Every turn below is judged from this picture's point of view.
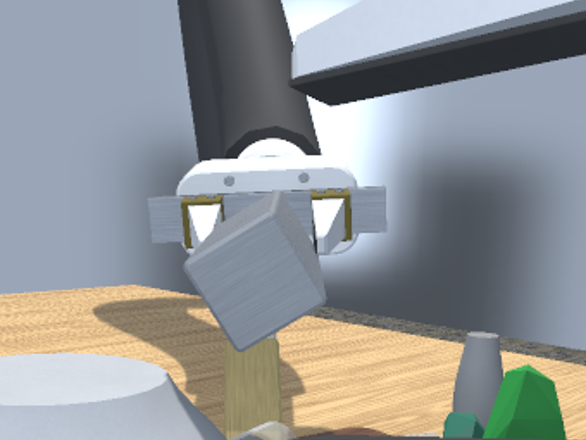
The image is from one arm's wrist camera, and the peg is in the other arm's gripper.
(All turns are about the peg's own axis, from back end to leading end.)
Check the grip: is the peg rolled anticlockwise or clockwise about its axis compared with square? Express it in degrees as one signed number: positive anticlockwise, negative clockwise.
28
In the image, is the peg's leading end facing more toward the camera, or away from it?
Toward
